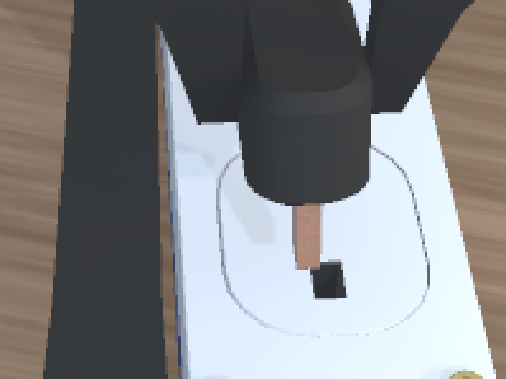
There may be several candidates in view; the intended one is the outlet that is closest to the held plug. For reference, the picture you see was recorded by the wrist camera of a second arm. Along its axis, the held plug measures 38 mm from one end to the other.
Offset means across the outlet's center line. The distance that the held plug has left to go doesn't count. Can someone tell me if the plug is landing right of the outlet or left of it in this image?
It's landing left of it.
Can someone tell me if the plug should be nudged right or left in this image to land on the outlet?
It should be nudged right.
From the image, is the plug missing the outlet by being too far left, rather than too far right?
Yes
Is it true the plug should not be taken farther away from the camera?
No
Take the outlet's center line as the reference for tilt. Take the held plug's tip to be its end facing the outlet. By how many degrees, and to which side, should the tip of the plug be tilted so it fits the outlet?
3.8° to the left
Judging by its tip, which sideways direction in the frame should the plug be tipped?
Left
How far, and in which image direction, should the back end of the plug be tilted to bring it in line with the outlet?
3.8° to the right
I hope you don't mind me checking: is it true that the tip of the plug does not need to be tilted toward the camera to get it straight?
Yes
